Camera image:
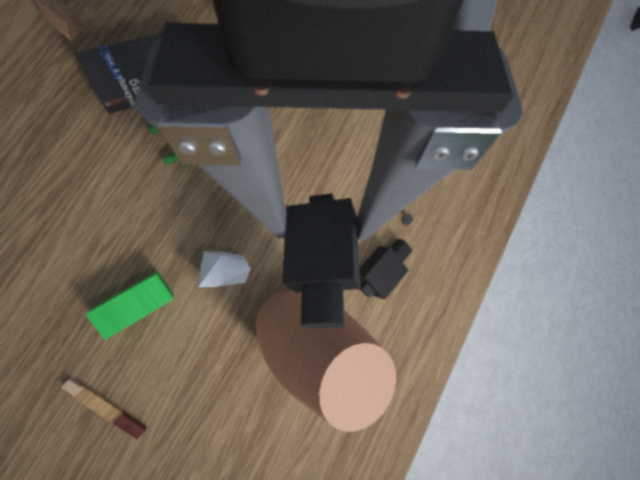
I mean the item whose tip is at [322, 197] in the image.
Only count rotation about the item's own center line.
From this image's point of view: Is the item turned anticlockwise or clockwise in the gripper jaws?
Anticlockwise
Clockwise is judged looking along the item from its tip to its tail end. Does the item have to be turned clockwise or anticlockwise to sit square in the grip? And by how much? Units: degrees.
Anticlockwise, 15.4°
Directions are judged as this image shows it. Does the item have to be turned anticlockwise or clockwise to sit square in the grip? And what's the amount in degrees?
Clockwise, 15.4°
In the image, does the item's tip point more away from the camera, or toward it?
Away
